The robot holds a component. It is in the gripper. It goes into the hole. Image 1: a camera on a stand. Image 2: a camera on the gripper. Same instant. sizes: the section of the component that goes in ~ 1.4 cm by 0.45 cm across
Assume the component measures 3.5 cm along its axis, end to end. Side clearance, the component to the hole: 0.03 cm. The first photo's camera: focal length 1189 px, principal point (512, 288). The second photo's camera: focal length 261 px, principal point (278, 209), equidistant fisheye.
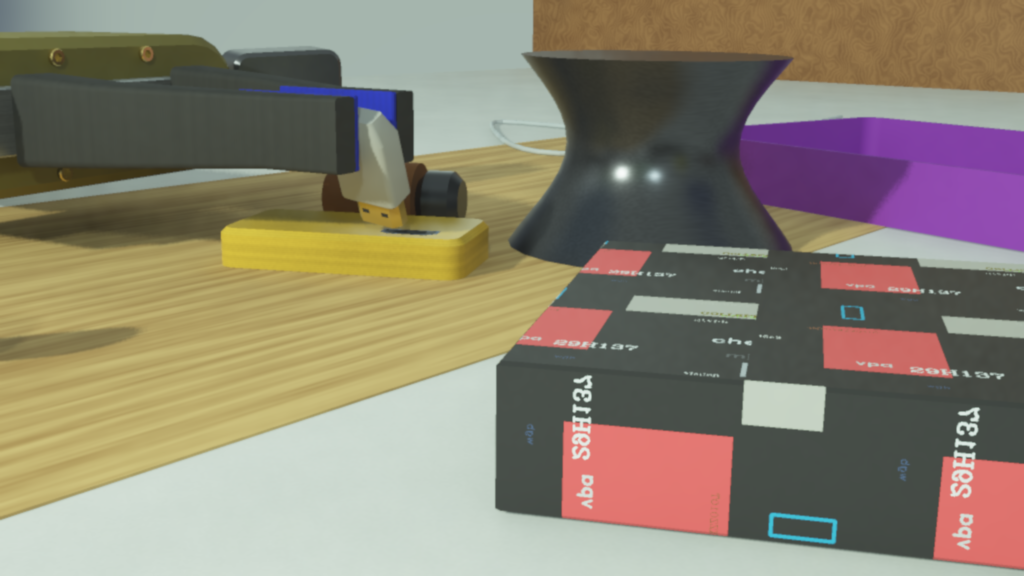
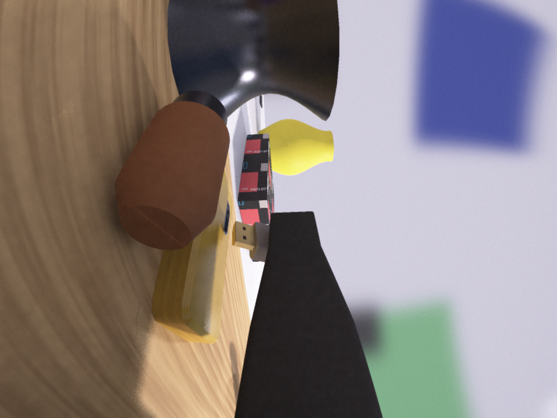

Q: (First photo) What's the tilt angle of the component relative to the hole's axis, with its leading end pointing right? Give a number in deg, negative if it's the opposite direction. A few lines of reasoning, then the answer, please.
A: Leading end at (382, 220)
30 mm back along its center line: (361, 130)
If it were straight, that would be at (380, 111)
The difference has a component of 18.7 px left
At about 3.79 px/mm, that's 18.7 / 3.79 = 4.9 mm
Its back end leans asin(4.9 / 30) = 9° that way, so its leading end points right
Answer: +9

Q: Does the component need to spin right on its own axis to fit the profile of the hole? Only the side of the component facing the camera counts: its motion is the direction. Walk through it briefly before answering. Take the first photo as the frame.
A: Across its leading end, its midline runs from (361, 215) to (403, 225)
Matched to the hole, that would run from (358, 219) to (406, 221)
So it's rolled about 17° left
Answer: yes

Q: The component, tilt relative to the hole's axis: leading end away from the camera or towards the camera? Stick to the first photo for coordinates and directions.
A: away

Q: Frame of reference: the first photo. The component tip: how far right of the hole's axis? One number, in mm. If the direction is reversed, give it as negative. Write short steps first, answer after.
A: Leading end at (382, 220), hole at (409, 232)
Gap along the axis ≈ 3.3 mm
Pushed straight in, it lands at (382, 232)
Its miss has a component of 26.6 px left
Scale that way ≈ 3.62 px/mm
Offset = 26.6 / 3.62 = 7.3 mm
Answer: -7.3
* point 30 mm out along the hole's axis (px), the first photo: (408, 123)
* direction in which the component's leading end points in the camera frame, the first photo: [0.11, 0.74, 0.66]
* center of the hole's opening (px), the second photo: (227, 218)
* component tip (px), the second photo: (233, 234)
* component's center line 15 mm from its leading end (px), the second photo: (264, 242)
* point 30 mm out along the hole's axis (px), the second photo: (294, 216)
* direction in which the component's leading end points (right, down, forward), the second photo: [-0.90, -0.29, -0.34]
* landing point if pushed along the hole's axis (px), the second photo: (226, 234)

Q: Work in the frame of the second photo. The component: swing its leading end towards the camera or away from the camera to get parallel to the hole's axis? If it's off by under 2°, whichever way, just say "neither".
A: away

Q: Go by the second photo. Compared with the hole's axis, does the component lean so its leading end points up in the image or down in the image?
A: up
